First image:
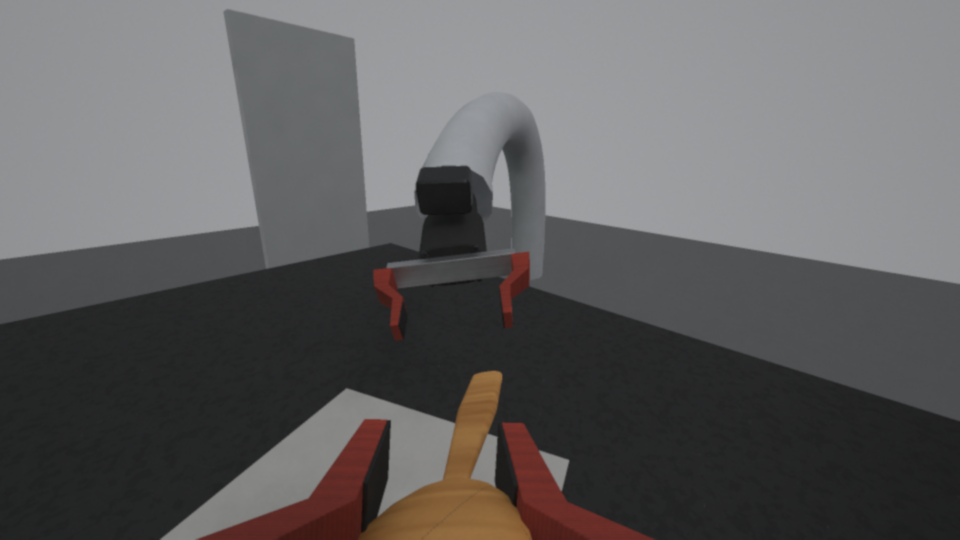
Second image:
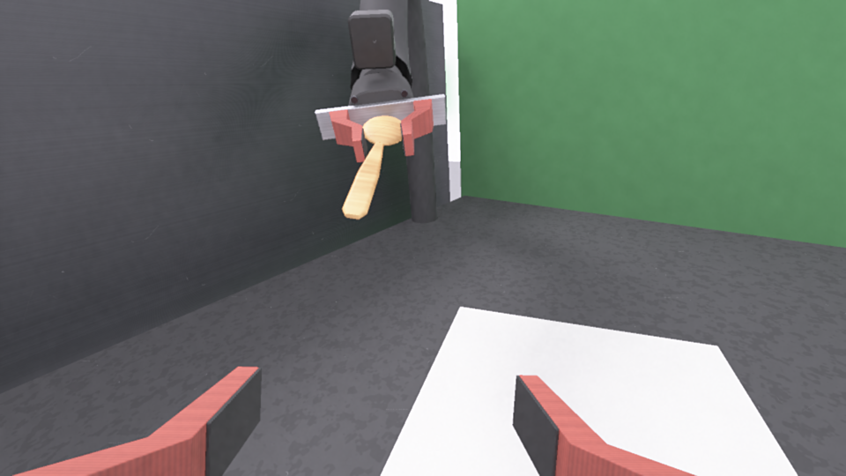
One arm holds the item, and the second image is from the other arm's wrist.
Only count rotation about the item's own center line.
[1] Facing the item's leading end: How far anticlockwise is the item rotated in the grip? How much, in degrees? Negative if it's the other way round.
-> -12
